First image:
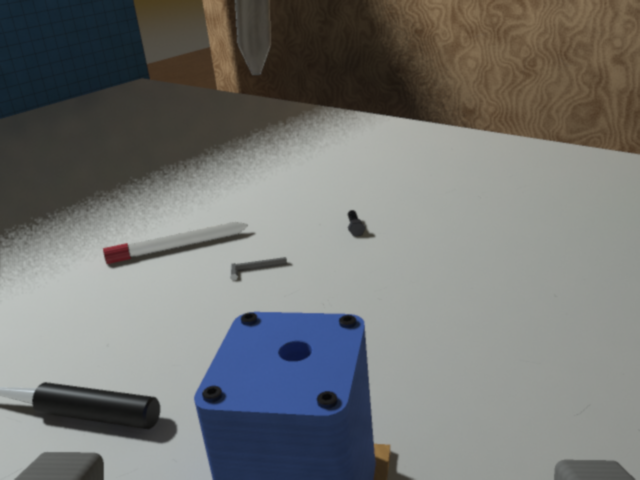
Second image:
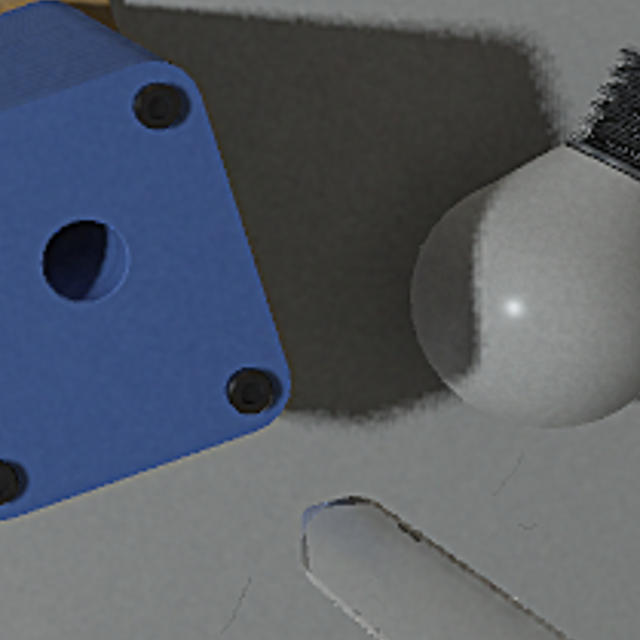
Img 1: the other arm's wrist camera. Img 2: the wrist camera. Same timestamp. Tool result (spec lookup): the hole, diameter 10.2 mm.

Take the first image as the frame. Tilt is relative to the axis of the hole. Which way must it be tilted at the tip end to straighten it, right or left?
right
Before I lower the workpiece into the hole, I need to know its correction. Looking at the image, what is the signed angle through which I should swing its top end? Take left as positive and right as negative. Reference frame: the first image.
4.9°
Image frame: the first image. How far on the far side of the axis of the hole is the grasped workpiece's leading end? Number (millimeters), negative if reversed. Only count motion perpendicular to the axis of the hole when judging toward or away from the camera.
+0.7
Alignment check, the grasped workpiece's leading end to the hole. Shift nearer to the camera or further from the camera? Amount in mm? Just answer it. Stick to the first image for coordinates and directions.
Nearer, 0.7 mm
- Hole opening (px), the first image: (295, 350)
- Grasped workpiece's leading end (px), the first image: (256, 74)
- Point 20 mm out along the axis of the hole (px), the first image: (288, 294)
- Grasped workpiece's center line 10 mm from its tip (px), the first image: (253, 32)
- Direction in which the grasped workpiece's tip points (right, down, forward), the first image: [0.01, 0.90, 0.44]
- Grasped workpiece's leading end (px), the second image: (313, 518)
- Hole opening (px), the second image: (85, 261)
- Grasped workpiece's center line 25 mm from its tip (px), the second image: (460, 633)
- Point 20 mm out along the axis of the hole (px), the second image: (126, 306)
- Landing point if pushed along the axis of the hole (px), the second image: (79, 259)
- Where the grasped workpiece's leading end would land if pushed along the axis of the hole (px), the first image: (294, 349)
